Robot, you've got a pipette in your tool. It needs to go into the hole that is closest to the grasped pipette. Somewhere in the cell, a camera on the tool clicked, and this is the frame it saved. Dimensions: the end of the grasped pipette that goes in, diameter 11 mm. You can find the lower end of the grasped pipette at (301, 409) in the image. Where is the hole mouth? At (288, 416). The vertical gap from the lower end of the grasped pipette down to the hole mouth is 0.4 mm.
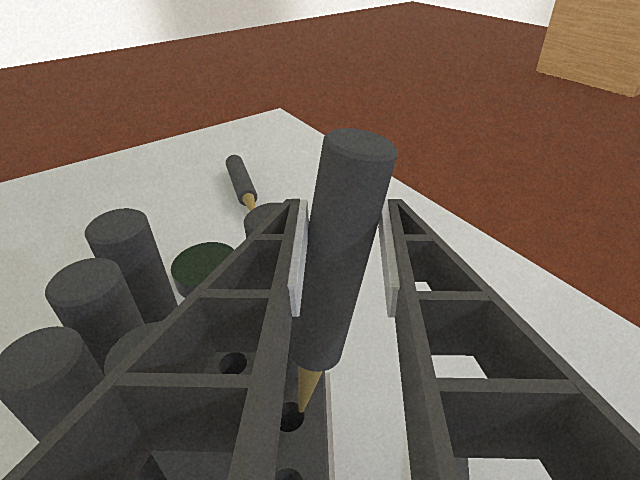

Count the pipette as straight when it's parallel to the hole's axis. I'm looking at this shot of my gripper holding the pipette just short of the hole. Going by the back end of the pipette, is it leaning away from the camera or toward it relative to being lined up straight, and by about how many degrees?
Away from the camera, 2°
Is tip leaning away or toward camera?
toward
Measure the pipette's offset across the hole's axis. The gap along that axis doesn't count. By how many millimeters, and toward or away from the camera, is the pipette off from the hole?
1.5 mm away from the camera.
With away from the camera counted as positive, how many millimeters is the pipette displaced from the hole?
1.5 mm
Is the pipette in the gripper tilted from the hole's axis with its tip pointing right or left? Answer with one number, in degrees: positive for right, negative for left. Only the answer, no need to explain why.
-11
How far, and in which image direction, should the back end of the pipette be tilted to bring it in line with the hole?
11° to the left
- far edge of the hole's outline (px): (287, 402)
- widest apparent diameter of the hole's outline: 32 px
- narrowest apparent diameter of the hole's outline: 29 px
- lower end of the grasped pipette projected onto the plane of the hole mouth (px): (301, 410)
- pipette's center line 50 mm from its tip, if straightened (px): (291, 325)
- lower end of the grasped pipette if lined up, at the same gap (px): (288, 416)
